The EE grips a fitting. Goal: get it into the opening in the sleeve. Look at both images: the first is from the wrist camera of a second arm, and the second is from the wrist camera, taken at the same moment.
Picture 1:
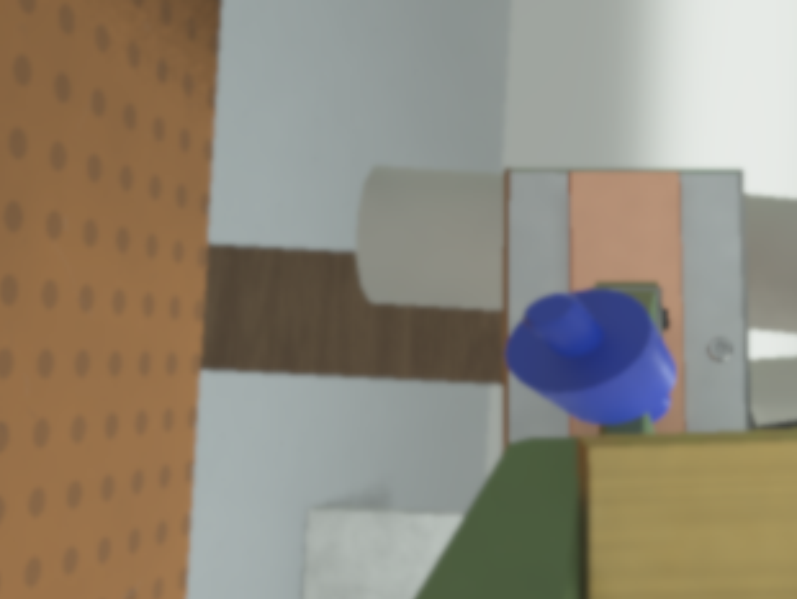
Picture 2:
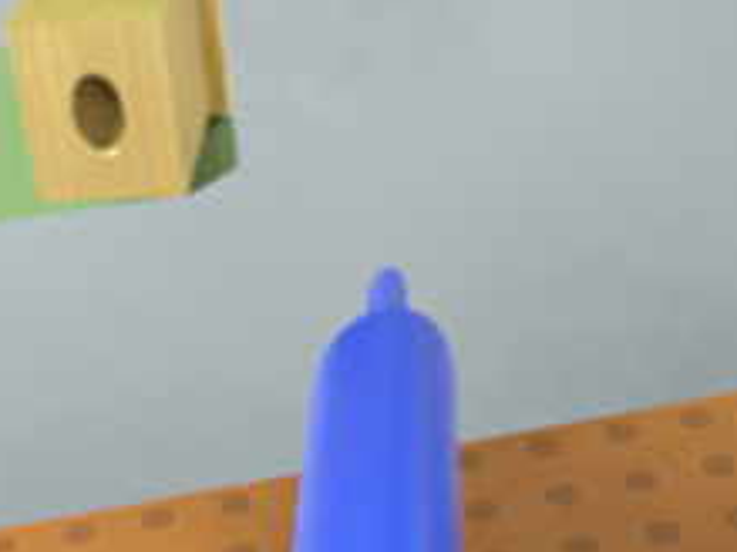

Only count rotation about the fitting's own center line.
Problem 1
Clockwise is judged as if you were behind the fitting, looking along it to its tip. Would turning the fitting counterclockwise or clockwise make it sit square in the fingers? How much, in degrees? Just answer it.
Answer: counterclockwise, 16°
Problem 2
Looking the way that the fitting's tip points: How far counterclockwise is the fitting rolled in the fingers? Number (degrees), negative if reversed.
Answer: -16
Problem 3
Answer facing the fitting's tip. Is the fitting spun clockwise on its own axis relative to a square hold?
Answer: no
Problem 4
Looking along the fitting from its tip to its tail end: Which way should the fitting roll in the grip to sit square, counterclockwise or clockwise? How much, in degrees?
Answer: clockwise, 16°
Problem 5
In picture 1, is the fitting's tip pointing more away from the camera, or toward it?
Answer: toward
